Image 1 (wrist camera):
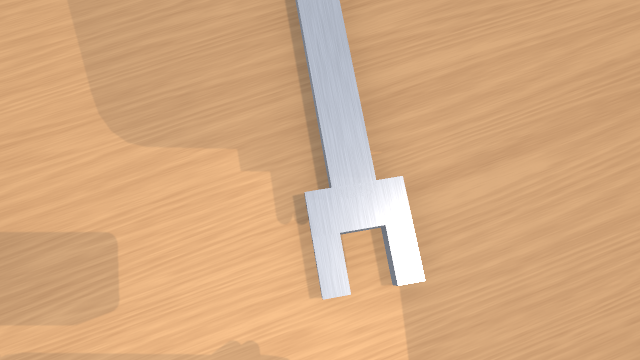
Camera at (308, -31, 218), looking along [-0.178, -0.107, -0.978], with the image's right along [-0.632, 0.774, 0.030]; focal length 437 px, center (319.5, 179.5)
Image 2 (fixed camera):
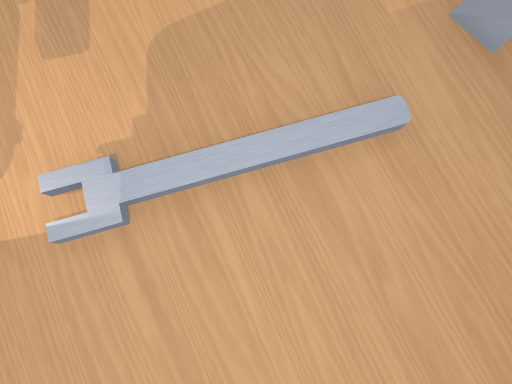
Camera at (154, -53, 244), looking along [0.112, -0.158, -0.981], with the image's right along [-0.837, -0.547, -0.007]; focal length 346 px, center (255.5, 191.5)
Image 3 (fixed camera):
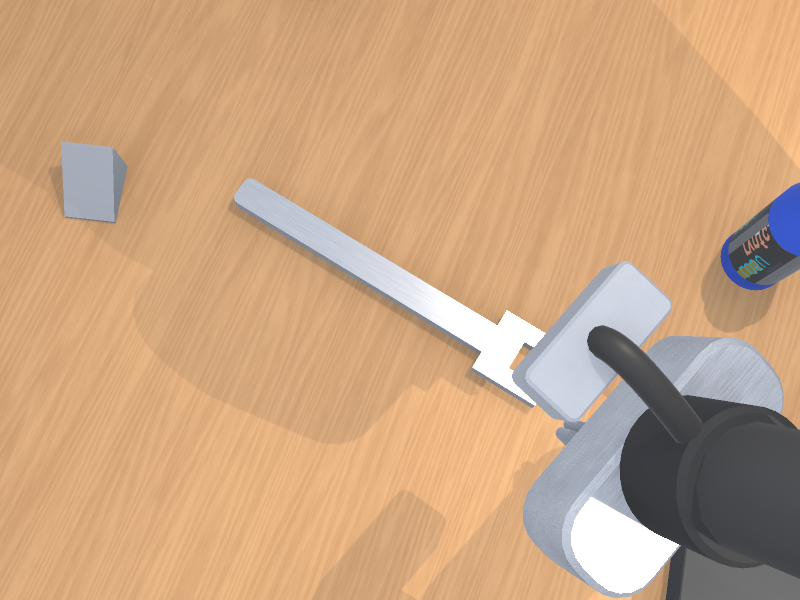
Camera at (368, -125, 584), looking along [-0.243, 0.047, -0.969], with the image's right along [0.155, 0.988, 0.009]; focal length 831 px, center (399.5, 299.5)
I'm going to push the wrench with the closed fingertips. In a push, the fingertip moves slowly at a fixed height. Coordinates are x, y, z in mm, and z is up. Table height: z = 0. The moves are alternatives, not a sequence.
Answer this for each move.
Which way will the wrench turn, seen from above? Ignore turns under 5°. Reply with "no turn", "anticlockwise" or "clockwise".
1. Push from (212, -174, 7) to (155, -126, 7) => clockwise
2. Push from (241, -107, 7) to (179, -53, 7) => anticlockwise
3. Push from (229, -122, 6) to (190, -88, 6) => clockwise
